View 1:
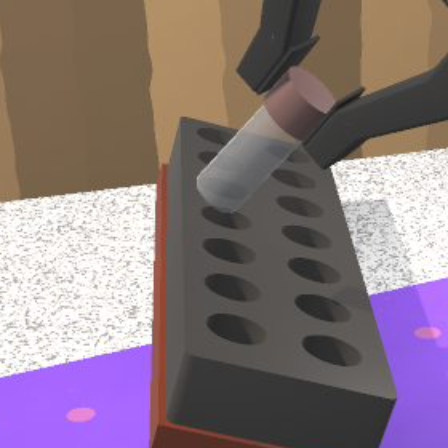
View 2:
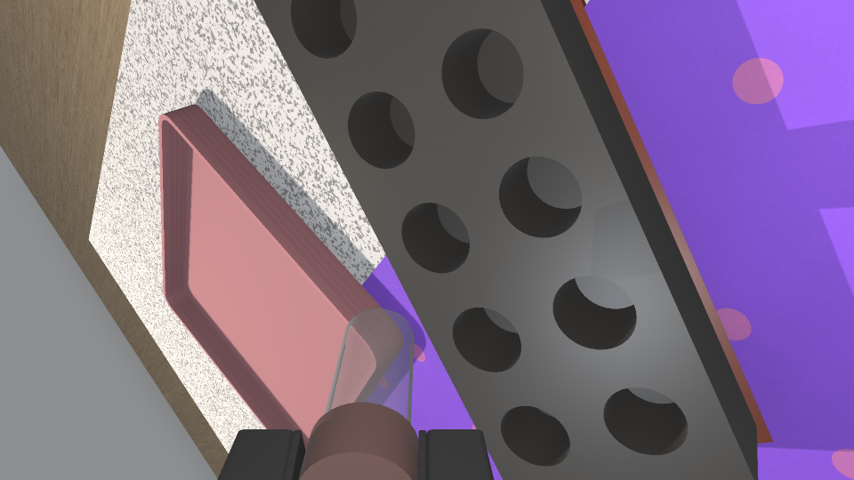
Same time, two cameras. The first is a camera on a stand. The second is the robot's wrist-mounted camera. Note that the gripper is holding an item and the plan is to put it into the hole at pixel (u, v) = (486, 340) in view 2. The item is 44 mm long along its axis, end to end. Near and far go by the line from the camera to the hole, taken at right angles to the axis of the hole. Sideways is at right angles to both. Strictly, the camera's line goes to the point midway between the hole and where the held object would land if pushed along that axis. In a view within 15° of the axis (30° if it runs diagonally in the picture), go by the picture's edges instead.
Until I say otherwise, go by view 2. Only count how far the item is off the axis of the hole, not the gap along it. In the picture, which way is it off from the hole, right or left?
left
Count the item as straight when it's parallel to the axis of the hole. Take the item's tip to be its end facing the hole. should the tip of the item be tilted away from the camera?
no
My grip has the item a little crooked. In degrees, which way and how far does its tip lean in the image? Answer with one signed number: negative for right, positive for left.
21°
